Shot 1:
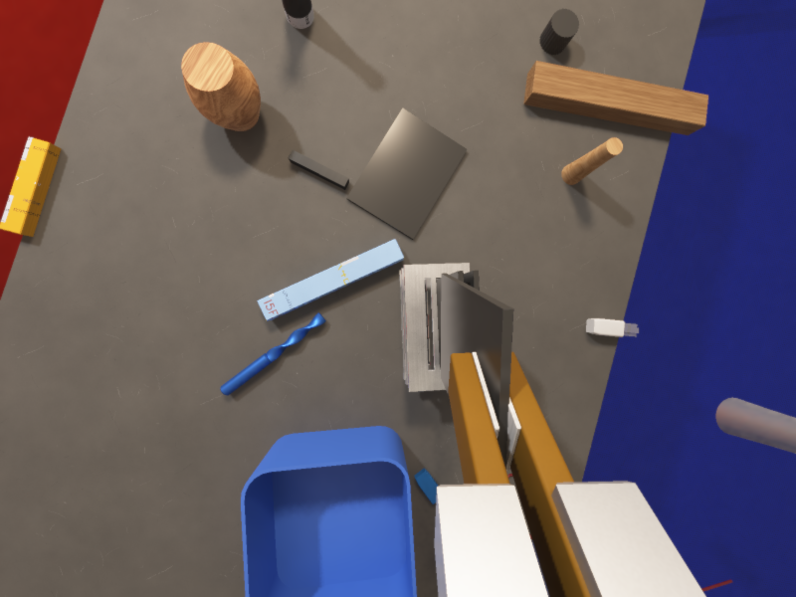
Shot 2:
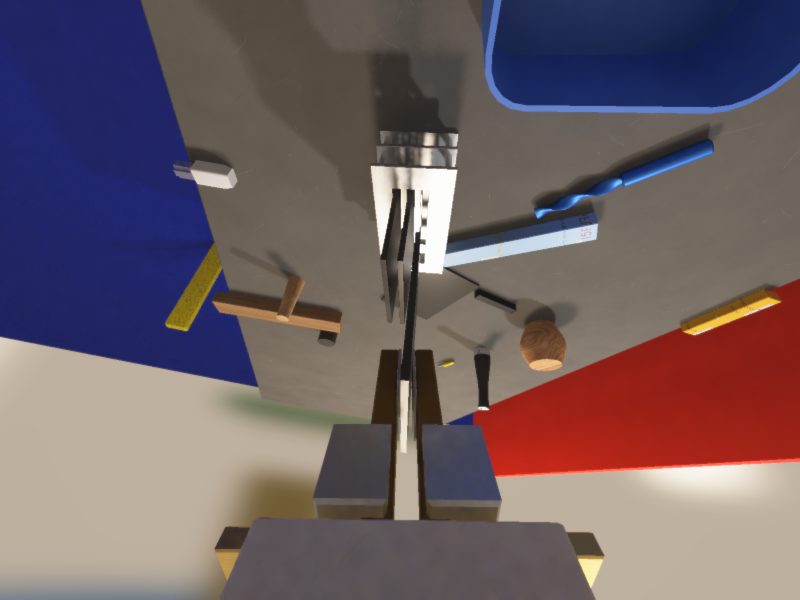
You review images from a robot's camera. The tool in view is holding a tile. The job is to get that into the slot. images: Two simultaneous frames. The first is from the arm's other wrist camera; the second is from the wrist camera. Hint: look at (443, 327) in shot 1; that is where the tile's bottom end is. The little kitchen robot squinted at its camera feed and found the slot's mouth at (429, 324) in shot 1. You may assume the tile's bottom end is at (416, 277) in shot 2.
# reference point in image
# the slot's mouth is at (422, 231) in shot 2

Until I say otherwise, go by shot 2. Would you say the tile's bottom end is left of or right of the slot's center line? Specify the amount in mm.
Left, 1.3 mm
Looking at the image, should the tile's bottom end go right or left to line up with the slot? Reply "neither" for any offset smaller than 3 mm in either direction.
neither
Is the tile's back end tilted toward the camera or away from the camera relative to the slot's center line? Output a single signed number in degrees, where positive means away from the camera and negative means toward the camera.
-12
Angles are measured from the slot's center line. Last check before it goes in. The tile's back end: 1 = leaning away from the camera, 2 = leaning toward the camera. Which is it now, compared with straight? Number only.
2
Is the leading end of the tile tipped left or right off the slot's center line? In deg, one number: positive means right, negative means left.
-1
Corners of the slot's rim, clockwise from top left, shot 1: (424, 278), (430, 278), (434, 370), (428, 370)
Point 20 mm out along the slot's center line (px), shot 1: (434, 326)
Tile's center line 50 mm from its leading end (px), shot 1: (464, 357)
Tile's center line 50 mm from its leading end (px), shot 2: (411, 336)
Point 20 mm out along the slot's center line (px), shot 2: (420, 252)
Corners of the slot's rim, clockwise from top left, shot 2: (421, 190), (429, 190), (424, 263), (418, 263)
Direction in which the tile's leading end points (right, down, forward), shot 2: [0.09, -0.70, 0.71]
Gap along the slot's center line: 41.9 mm
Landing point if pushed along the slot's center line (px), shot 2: (421, 232)
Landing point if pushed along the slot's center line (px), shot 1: (431, 323)
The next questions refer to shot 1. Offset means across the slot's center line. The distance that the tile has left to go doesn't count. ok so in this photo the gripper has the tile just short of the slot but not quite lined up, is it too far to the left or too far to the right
too far to the right
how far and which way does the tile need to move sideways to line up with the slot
1.3 mm left
